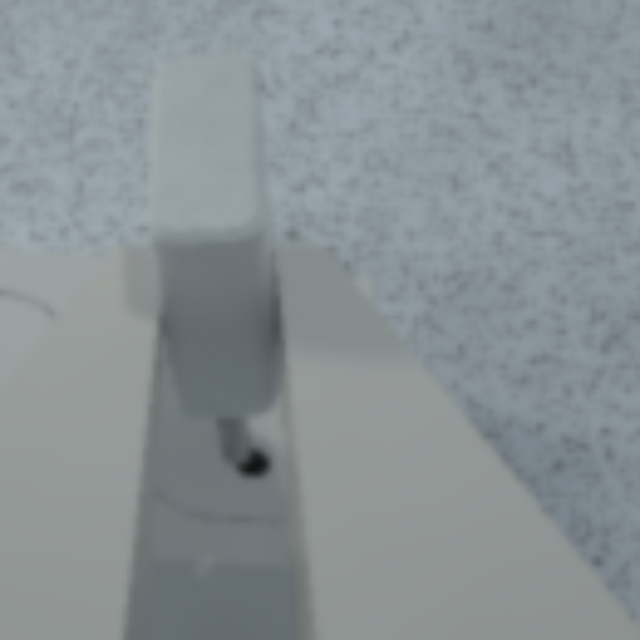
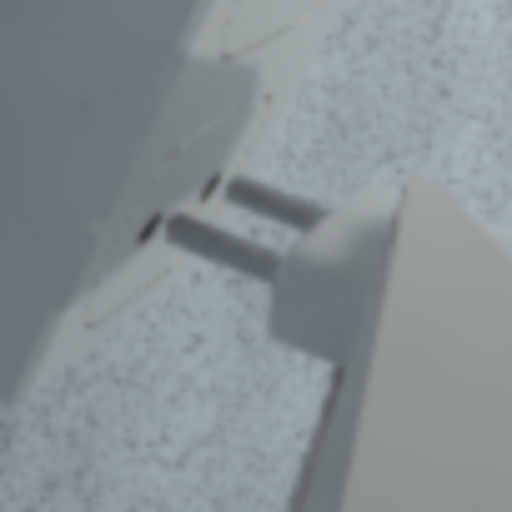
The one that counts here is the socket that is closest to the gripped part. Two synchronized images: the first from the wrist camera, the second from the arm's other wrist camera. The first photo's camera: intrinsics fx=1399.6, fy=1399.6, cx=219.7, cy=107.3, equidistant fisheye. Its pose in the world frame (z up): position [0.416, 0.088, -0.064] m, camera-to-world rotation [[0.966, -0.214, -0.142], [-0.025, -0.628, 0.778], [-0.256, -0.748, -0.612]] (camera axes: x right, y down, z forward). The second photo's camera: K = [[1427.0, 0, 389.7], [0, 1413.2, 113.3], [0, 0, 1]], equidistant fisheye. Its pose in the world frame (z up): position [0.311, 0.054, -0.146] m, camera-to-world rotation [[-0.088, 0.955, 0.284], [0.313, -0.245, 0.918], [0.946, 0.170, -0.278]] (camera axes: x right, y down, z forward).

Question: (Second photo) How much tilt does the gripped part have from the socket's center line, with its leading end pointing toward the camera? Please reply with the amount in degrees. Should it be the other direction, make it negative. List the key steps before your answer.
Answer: If it were straight, the gripped part would be seen about 78° from end-on
It's seen about 72° from end-on
Its rear end leans 78 - 72 = 6° toward the camera, so its leading end points away from the camera
=> -6
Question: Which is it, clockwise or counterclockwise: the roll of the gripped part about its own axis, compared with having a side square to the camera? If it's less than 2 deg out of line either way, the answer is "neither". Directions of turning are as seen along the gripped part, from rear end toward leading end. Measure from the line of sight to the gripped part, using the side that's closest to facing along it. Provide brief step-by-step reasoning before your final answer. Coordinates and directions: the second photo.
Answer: Across its leading end, its midline runs from (198, 219) to (204, 192)
Square to the camera, that would run from (195, 220) to (207, 191)
So it's rolled about 25° counterclockwise
=> counterclockwise
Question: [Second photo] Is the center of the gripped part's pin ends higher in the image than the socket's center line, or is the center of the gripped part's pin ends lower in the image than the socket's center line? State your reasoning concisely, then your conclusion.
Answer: Leading end at (201, 205), socket at (181, 208)
Gap along the axis ≈ 2.5 mm
Pushed straight in, it lands at (186, 195)
Its miss has a component of 12.9 px up in the image
Scale that way ≈ 7.29 px/mm
Offset = 12.9 / 7.29 = 1.8 mm
=> higher
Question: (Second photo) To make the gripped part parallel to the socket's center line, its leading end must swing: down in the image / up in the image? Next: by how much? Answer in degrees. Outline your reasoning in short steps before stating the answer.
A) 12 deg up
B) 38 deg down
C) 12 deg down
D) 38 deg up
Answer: Leading end at (201, 205)
20 mm back along its center line: (335, 259)
If it were straight, that would be at (323, 287)
The difference has a component of 29.8 px up in the image
At about 7.5 px/mm, that's 29.8 / 7.5 = 4.0 mm
Its rear end leans asin(4.0 / 20) = 12° that way, so its leading end points down in the image
=> A
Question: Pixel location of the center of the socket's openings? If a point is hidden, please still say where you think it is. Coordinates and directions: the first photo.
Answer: (249, 411)
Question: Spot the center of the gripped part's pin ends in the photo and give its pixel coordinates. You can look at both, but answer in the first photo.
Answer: (236, 402)
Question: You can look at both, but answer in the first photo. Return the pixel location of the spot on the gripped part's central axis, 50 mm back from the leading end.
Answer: (206, 144)
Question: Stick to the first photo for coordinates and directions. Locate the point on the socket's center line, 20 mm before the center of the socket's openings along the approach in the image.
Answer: (272, 322)
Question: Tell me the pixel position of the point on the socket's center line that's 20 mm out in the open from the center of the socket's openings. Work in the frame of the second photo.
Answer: (302, 288)
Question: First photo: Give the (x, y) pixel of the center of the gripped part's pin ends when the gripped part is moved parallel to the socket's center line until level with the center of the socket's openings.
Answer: (233, 413)
